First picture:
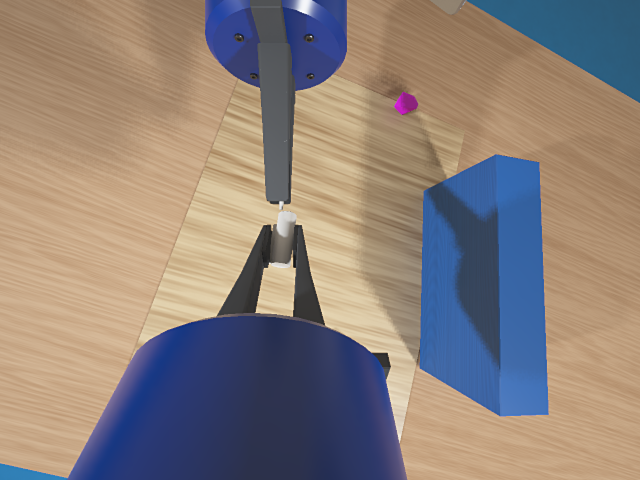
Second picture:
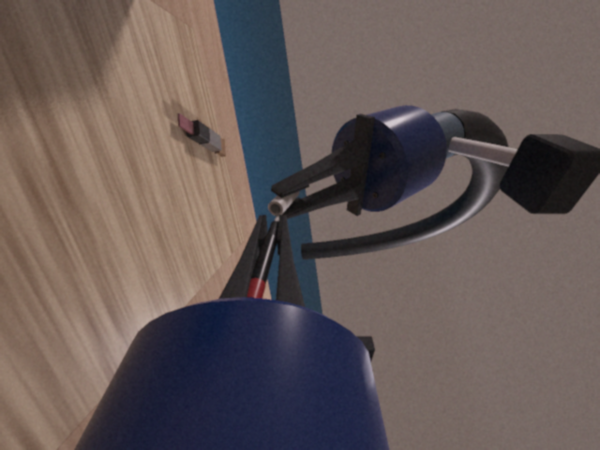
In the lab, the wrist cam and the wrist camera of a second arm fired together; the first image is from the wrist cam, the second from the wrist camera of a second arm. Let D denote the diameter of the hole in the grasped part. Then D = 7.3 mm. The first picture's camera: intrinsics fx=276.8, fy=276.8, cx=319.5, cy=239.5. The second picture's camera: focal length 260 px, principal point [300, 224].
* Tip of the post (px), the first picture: [281, 209]
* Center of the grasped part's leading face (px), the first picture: [287, 214]
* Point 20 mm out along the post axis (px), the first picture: [280, 243]
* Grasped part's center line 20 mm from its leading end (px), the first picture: [283, 246]
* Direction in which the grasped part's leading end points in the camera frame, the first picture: [0.09, -0.93, 0.35]
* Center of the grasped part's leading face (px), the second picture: [275, 208]
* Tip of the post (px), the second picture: [278, 215]
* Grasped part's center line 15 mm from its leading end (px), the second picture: [284, 199]
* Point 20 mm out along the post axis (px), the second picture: [282, 199]
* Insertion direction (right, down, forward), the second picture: [-0.10, 0.59, -0.80]
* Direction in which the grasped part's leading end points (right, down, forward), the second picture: [-0.33, 0.48, -0.81]
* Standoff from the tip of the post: 3 mm
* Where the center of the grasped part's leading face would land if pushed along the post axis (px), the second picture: [274, 211]
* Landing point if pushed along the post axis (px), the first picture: [287, 210]

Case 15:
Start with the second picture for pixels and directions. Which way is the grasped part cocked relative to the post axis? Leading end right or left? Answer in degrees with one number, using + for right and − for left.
-15

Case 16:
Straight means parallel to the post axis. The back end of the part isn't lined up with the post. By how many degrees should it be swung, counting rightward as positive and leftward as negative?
-15°

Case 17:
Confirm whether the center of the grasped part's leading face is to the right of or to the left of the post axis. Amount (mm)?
Left, 3 mm

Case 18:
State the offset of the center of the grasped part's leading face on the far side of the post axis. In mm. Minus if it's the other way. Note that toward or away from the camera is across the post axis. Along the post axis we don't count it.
-3

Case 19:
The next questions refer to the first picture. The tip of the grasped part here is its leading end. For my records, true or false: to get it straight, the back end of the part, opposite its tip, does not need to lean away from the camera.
False

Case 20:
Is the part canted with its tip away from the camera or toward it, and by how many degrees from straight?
Tip away from the camera, 13°
